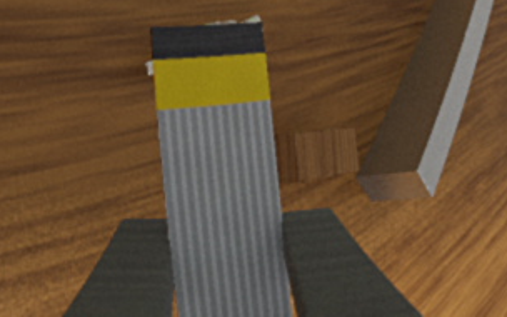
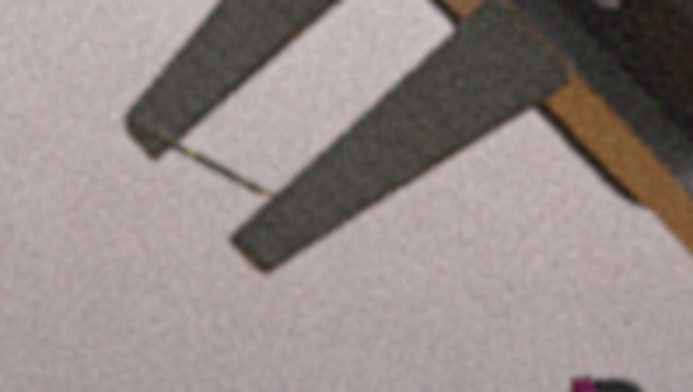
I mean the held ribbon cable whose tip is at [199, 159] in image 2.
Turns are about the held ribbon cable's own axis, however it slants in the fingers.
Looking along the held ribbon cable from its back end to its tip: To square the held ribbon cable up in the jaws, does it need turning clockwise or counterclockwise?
Counterclockwise
